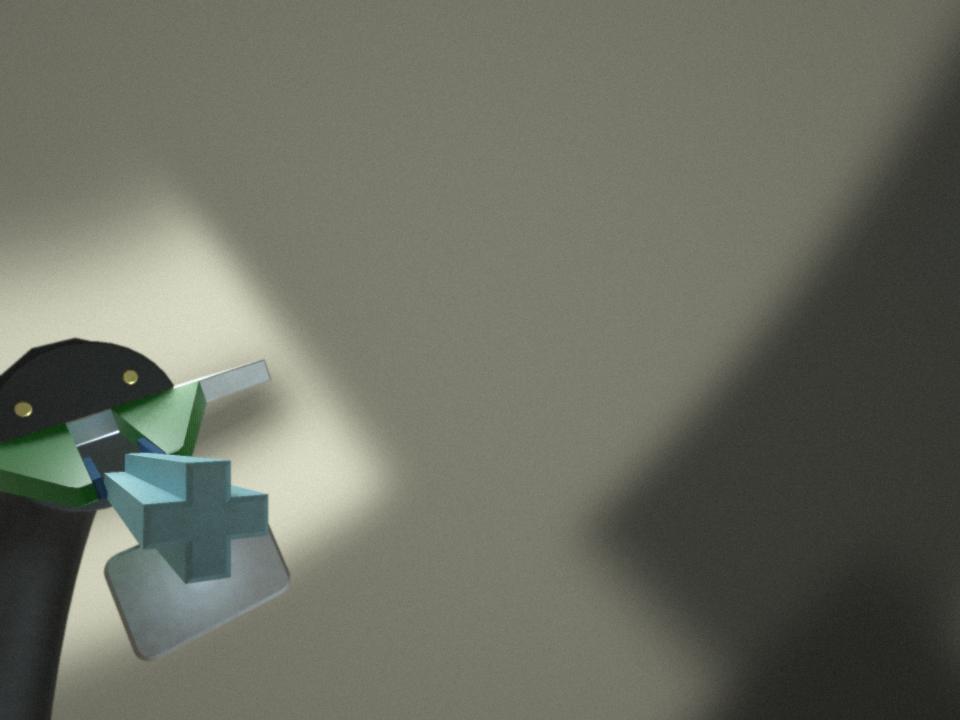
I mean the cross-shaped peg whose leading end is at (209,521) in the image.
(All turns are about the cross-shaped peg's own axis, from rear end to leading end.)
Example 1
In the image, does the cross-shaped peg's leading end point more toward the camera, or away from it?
Toward
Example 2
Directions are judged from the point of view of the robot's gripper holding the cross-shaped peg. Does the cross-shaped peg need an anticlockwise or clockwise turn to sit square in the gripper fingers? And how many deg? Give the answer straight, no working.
Clockwise, 20 degrees
